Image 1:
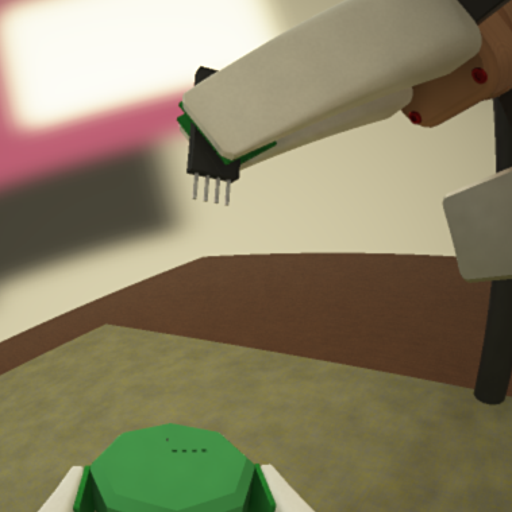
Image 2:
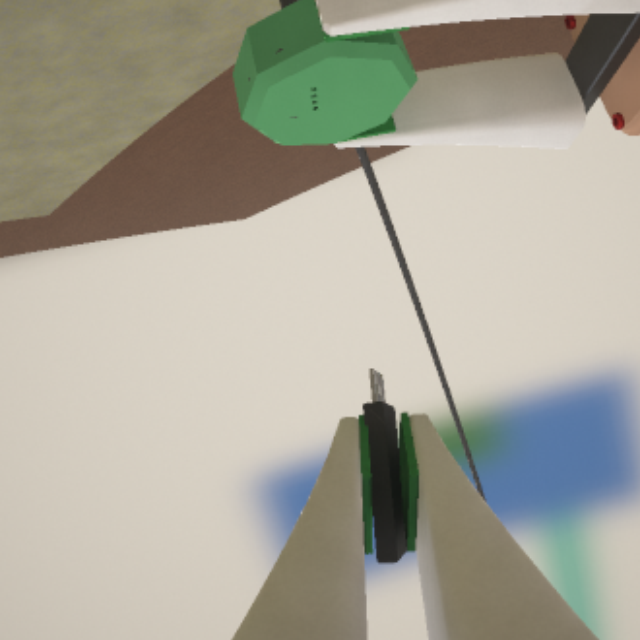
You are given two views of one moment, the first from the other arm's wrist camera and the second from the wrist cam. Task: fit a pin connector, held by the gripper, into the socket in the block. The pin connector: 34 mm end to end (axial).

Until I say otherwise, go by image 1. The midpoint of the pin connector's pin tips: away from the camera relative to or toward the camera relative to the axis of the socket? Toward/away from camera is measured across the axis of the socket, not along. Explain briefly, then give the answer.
Image 1: leading end at (210, 202), socket at (189, 450)
Image 2: leading end at (376, 372), socket at (314, 99)
Let g be the gap along the axis, d the offset away from image 1's camera, and s the offset to the right in image 1
s ≈ 2.9 mm
In image 1 it looks 51.6 mm out along the axis: 0.83 g + 0.56 d - 0.01 s = 51.6
In image 2 it looks -2.2 mm across the axis (right is positive): -0.98 d + 0.2 s = -2.2
Solving: g = 60.3 mm, d = 2.8 mm
So: Away
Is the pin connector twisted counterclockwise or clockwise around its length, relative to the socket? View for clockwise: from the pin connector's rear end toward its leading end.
Counterclockwise
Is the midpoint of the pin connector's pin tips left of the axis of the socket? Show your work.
Leading end at (210, 202), socket at (189, 450)
Gap along the axis ≈ 60.2 mm
Pushed straight in, it lands at (201, 445)
Its miss has a component of 11.3 px right
Scale that way ≈ 3.85 px/mm
Offset = 11.3 / 3.85 = 2.9 mm
So: No
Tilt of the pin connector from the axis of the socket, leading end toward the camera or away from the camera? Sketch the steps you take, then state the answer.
If it were straight, the pin connector would be seen about 94° from end-on
It's seen about 104° from end-on
Its rear end leans 104 - 94 = 10° away from the camera, so its leading end points toward the camera
So: Toward
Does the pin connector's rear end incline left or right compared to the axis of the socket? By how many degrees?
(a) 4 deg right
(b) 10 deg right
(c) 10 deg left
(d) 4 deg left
a
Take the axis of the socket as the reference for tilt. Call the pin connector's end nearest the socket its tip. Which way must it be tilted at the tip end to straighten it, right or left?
right
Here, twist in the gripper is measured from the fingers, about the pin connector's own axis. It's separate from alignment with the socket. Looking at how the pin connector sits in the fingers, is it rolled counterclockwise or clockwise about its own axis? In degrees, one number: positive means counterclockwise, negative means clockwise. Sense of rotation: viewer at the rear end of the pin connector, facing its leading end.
14
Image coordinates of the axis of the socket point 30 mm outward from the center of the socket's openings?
(194, 338)
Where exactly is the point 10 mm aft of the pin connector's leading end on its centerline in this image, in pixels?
(214, 160)
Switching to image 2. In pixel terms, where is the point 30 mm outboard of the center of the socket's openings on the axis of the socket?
(348, 221)
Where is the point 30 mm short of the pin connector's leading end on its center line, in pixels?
(391, 537)
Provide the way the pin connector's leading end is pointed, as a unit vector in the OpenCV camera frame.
[-0.09, -0.93, 0.35]
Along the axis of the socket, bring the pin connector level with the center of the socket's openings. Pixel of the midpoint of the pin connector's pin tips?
(302, 93)
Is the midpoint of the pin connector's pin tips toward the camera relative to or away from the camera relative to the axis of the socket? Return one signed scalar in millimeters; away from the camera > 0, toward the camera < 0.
-3.4
